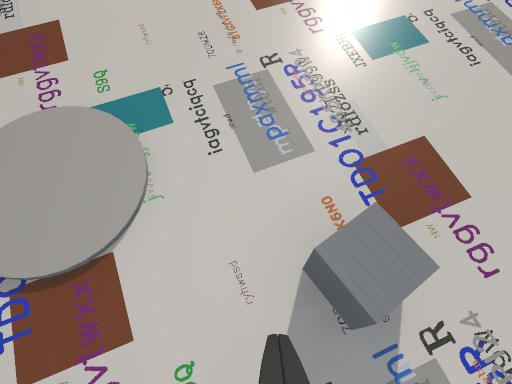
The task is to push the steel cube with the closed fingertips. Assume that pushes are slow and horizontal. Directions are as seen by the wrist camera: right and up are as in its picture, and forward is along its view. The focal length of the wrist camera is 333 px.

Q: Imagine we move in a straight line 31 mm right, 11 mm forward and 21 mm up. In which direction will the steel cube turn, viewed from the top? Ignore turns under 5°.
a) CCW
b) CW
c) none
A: c
